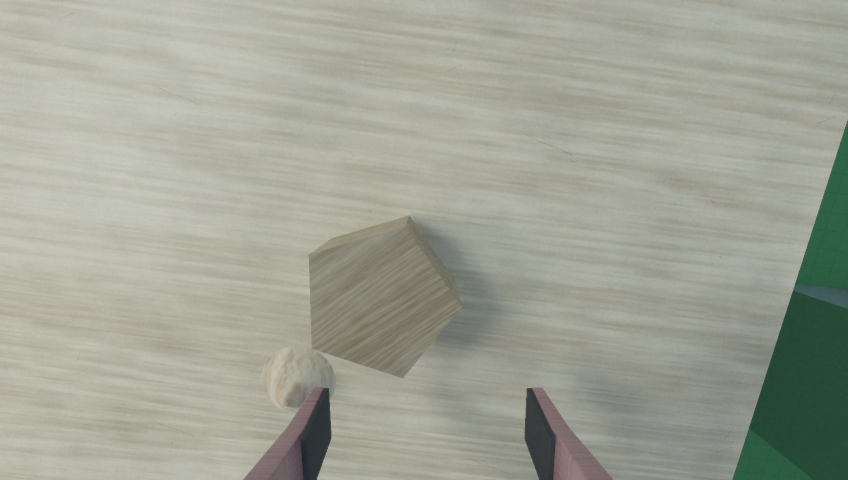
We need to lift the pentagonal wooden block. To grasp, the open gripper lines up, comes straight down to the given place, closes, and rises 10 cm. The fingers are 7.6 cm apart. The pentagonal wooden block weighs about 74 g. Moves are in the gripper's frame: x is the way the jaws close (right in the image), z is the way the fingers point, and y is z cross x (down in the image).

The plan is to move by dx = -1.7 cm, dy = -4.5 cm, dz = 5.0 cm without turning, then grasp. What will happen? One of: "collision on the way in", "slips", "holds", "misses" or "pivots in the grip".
holds

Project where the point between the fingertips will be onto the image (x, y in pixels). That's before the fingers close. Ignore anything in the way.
(392, 269)

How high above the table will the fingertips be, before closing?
1.3 cm

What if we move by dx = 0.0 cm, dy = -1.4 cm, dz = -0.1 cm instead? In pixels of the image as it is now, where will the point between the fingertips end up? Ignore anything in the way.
(427, 381)

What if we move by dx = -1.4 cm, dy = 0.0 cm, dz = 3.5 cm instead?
(399, 366)

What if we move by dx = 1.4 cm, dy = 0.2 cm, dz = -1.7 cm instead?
(468, 448)

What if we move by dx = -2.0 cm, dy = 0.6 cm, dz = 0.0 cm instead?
(377, 427)
